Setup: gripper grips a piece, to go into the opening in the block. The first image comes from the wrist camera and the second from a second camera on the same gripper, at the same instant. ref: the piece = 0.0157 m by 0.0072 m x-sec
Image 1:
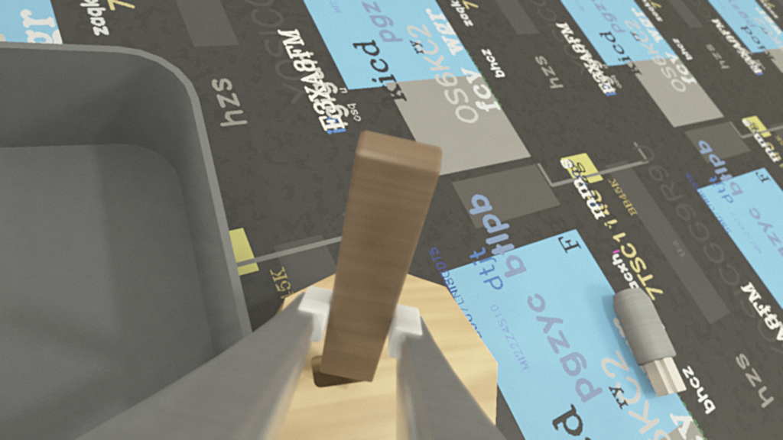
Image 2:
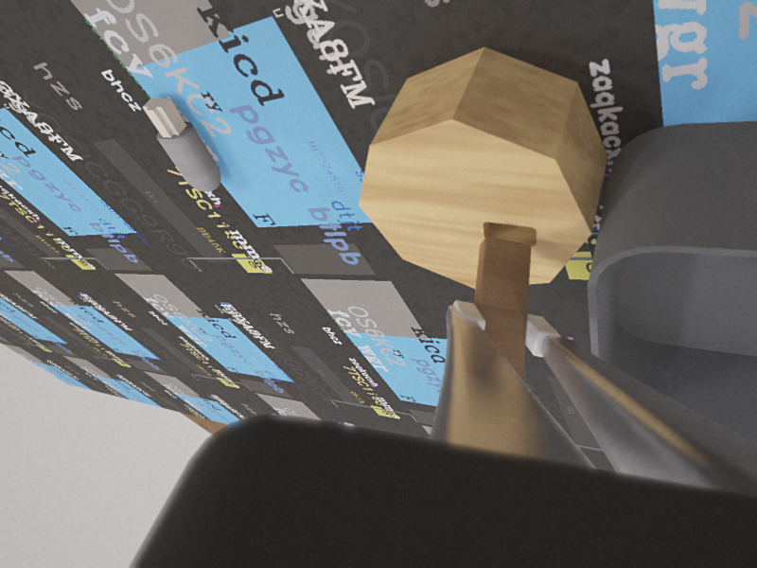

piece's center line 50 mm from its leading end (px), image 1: x=373, y=259
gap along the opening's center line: 5.6 mm
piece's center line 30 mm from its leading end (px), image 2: x=498, y=330
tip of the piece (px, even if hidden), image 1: x=347, y=367
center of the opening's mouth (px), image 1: x=341, y=368
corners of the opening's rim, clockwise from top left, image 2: x=482, y=221, x=536, y=227, x=536, y=246, x=484, y=239
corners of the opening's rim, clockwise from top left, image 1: x=309, y=356, x=365, y=350, x=371, y=380, x=314, y=388
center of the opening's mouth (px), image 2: x=509, y=234
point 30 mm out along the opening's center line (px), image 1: x=376, y=336
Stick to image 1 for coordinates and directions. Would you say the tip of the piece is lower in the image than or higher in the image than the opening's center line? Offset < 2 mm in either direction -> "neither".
neither
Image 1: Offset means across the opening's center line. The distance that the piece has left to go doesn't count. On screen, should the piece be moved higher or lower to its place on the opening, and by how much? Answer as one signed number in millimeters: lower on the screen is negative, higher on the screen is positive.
+1.2 mm
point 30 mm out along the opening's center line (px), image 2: x=486, y=305
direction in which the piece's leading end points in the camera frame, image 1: [-0.17, 0.68, 0.71]
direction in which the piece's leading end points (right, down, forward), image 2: [0.16, -0.92, 0.35]
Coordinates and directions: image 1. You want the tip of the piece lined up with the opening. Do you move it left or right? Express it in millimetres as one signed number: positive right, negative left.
-0.3
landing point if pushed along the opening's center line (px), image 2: x=509, y=231
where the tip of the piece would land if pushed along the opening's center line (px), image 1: x=341, y=372
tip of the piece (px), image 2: x=505, y=244
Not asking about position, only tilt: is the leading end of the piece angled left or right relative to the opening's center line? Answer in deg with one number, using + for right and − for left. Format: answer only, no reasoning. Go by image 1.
11.6
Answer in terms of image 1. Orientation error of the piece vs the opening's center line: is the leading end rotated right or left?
right
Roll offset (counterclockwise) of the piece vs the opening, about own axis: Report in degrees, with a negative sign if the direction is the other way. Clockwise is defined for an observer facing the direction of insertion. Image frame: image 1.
-24.0
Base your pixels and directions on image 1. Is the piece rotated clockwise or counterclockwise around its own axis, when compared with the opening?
clockwise
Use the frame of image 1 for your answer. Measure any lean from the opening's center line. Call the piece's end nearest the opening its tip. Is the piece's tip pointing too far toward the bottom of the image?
Yes
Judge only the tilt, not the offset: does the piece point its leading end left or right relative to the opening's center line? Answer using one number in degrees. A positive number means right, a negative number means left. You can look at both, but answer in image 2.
-11.5
